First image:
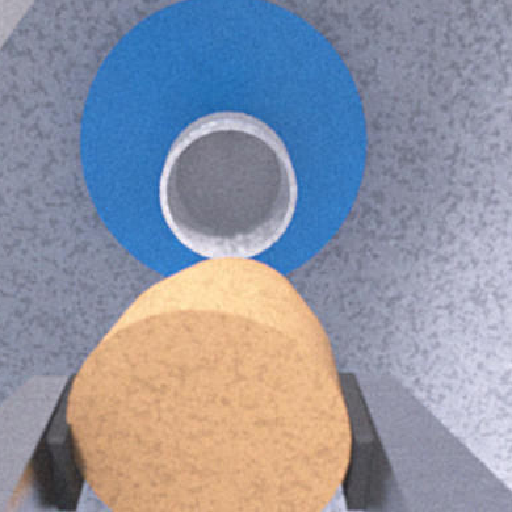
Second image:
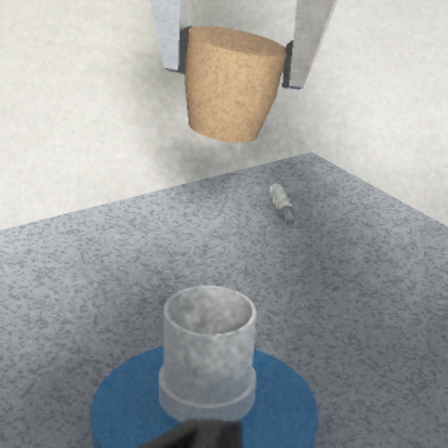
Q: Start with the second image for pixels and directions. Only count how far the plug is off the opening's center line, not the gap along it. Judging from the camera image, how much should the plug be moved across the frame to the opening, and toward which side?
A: 2.0 mm toward the left
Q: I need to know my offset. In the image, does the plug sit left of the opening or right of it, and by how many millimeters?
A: Right of it, 2.0 mm
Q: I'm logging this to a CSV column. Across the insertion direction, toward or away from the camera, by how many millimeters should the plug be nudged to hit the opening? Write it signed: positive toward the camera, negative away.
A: 12.0
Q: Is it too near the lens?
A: No
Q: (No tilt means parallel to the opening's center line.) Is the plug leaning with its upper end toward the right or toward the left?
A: Its upper end is leaning toward the right.
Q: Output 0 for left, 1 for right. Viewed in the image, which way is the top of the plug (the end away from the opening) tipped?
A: 1
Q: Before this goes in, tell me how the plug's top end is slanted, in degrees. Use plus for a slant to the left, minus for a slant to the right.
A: -7°
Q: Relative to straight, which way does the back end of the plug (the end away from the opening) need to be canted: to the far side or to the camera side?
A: Camera side
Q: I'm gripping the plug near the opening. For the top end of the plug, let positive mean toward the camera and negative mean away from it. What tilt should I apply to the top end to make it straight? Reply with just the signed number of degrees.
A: 4
